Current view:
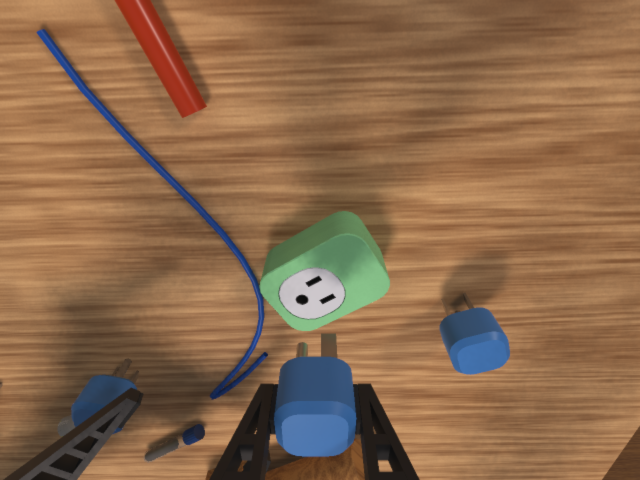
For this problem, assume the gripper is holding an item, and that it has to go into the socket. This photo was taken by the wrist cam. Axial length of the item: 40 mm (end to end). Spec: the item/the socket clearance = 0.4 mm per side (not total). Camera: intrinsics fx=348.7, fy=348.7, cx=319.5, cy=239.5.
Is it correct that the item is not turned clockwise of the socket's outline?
No

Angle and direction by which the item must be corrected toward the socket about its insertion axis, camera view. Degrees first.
32° counterclockwise

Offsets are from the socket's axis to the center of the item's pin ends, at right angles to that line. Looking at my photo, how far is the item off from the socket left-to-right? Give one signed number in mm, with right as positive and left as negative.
+2.5 mm

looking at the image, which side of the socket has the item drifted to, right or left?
right

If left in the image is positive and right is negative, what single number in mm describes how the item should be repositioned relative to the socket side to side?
+2.5 mm

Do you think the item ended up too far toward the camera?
No
